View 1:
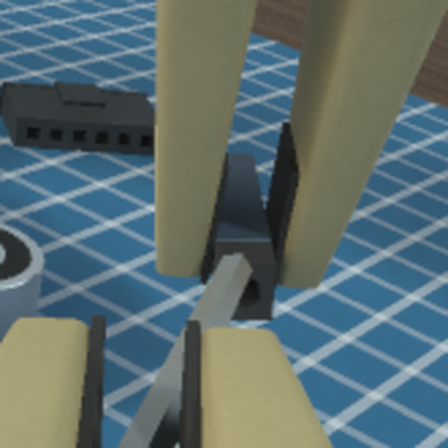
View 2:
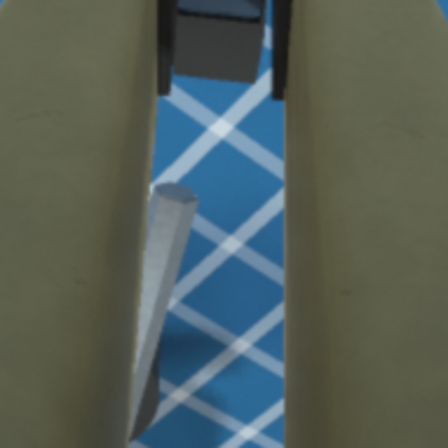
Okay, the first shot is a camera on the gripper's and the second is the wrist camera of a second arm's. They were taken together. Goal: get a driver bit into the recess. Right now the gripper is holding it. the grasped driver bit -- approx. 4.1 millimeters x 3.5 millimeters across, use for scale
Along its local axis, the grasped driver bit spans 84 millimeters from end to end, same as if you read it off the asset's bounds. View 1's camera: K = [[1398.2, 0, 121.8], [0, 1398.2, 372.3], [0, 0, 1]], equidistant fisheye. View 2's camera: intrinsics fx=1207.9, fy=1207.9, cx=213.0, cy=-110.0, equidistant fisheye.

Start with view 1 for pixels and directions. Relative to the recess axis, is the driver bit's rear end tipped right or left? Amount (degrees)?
Left, 7°
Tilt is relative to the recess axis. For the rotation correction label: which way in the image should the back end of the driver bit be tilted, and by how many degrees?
Right, 7°
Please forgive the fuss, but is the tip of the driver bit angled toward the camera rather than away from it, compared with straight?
No
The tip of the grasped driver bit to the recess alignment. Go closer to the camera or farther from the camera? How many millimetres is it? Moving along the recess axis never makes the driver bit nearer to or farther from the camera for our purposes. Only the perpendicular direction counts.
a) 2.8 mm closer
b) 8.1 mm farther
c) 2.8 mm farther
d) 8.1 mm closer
b
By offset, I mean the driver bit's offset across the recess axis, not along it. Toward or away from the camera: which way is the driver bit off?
Toward the camera
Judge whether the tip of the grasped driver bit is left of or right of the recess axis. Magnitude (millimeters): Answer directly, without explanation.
Left, 0.9 mm
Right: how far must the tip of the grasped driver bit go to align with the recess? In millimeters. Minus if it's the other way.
0.9
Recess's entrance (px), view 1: (245, 292)
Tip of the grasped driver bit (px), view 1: (234, 269)
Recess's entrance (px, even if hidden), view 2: (220, 56)
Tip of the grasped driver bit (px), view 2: (176, 190)
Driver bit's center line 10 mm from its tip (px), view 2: (149, 288)
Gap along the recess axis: 9.1 mm
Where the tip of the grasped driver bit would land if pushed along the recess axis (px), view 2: (180, 103)
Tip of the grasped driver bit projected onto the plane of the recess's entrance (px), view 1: (228, 233)
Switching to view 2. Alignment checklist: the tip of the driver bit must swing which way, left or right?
left
